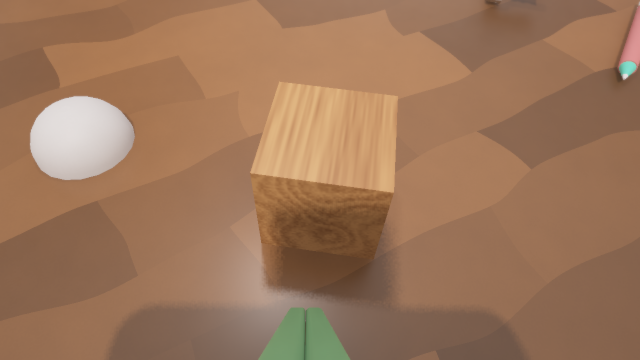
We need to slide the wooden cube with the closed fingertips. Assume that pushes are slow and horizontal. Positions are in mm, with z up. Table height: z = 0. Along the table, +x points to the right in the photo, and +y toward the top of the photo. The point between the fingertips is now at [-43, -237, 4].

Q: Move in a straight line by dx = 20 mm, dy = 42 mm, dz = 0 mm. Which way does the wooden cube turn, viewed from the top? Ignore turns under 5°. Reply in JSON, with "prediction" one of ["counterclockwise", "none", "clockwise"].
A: {"prediction": "counterclockwise"}
